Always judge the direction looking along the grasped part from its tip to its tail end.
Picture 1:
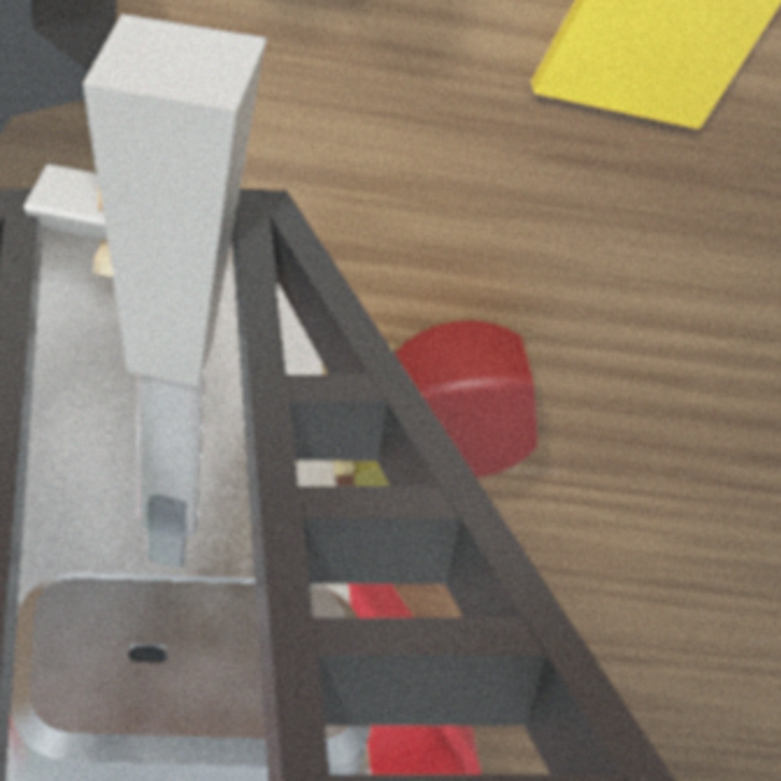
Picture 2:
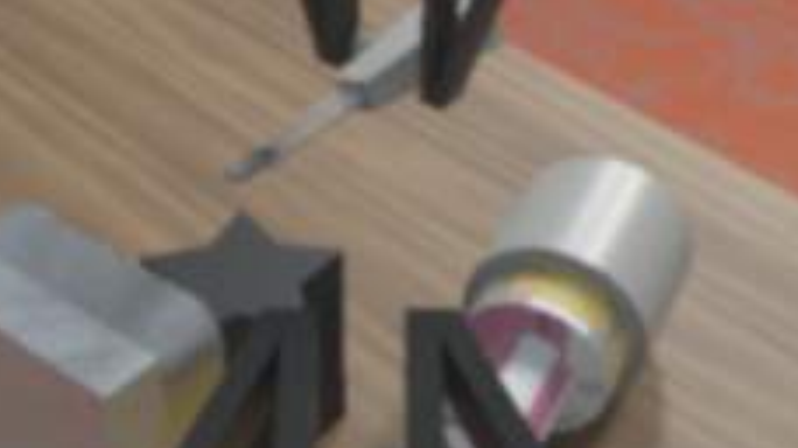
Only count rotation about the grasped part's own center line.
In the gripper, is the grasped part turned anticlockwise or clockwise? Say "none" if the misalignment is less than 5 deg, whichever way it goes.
Anticlockwise

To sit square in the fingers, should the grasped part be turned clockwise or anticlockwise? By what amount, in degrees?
Clockwise, 17 deg
